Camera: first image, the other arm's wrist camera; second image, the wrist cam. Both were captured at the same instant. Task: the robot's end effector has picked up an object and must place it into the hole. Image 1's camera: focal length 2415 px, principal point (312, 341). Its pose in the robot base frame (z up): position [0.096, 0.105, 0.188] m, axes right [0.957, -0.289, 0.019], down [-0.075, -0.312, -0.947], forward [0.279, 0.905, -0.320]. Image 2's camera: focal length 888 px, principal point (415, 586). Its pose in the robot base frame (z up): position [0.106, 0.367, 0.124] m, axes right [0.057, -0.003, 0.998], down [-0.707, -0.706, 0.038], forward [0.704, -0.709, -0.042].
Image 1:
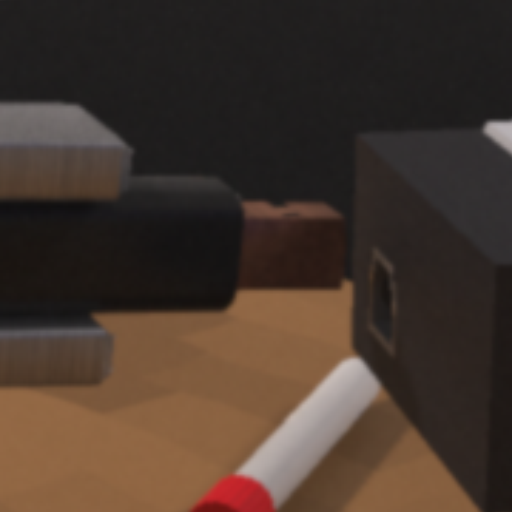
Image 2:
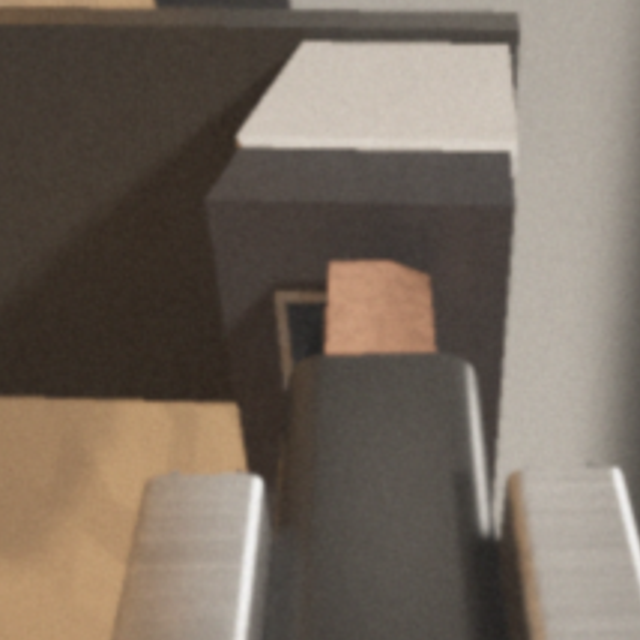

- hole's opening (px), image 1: (382, 299)
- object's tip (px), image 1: (331, 244)
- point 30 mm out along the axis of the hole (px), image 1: (91, 315)
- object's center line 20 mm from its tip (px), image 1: (149, 244)
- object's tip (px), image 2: (380, 307)
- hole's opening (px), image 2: (333, 348)
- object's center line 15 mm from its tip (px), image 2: (383, 438)
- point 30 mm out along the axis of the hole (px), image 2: (271, 583)
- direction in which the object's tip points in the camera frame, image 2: [-0.04, -0.78, 0.63]
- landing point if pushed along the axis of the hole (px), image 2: (384, 285)
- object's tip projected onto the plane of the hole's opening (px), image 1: (369, 242)

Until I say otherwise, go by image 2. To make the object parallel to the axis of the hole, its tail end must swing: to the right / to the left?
left

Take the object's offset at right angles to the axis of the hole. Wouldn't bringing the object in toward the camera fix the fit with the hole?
No

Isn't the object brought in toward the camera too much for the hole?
Yes

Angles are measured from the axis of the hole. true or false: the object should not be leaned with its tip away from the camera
false

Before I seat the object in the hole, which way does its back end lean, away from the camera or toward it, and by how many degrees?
Away from the camera, by 8 degrees.

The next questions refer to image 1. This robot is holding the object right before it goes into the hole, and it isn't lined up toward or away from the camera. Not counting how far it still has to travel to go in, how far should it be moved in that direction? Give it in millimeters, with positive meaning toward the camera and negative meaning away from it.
+4.0 mm

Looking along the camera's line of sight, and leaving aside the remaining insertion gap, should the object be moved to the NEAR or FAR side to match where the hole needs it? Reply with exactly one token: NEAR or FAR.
NEAR
